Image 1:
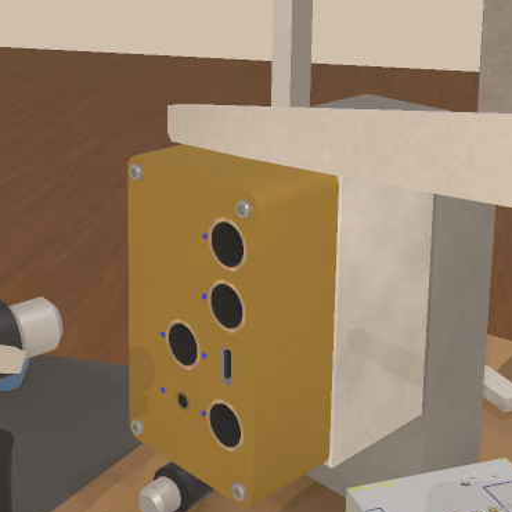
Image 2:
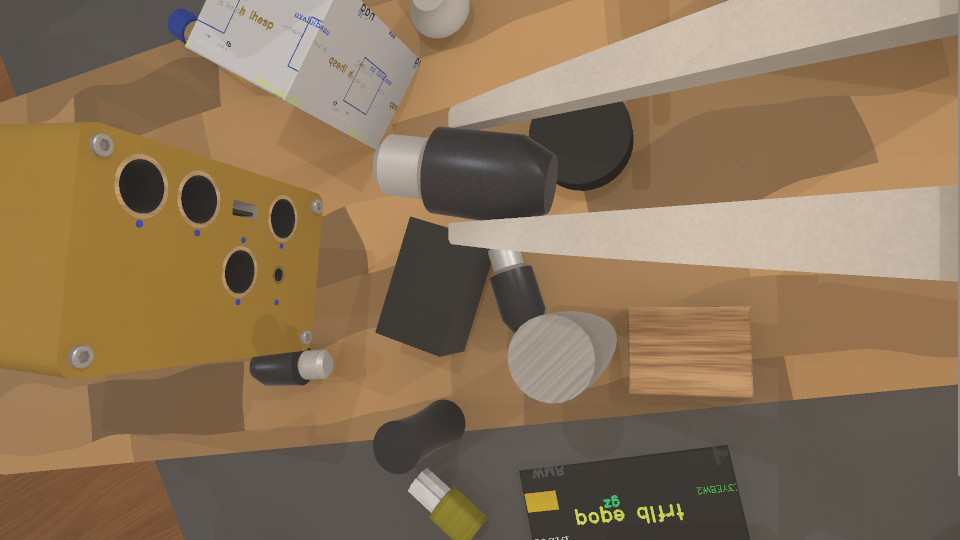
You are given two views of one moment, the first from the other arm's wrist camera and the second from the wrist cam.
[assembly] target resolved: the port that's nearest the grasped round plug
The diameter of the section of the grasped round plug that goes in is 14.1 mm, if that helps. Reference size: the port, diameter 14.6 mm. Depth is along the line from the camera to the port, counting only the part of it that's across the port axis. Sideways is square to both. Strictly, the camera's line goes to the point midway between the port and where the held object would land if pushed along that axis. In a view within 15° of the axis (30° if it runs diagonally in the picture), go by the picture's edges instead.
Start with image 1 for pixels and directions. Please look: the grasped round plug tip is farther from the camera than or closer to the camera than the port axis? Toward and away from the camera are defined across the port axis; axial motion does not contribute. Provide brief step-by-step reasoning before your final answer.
Image 1: tip at [53, 321], port at [227, 244]
Image 2: tip at [382, 163], port at [142, 186]
Let g be the gap along the axis, d the offset away from image 1's camera, and s the offset downward in image 1
s ≈ 4.5 mm
In image 1 it looks 49.9 mm out along the axis: 0.76 g + 0.65 d - 0.01 s = 49.9
In image 2 it looks -6.4 mm across the axis (down is positive): 0.95 d - 0.32 s = -6.4
Solving: g = 70.2 mm, d = -5.2 mm
Final answer: Closer
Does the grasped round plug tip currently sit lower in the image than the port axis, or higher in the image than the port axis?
Lower
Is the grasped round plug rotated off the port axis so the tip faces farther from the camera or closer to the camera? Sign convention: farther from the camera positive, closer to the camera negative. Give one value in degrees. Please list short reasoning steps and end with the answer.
Tip at [53, 321]
10 mm back along its center line: [19, 332]
If it were straight, that would be at [21, 332]
The difference has a component of 2.0 px farther from the camera
At about 1.91 px/mm, that's 2.0 / 1.91 = 1.0 mm
Its tail end leans asin(1.0 / 10) = 6° that way, so its tip points closer to the camera
Final answer: -6
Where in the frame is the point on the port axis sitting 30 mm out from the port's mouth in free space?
[154, 269]
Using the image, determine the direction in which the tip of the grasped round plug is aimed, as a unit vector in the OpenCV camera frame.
[0.80, -0.13, 0.59]
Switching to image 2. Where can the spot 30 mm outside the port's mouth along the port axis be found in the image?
[234, 188]
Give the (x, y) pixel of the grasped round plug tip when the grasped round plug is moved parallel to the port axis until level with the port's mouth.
[149, 163]
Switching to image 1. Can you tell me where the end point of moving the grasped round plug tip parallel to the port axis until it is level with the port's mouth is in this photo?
[242, 254]
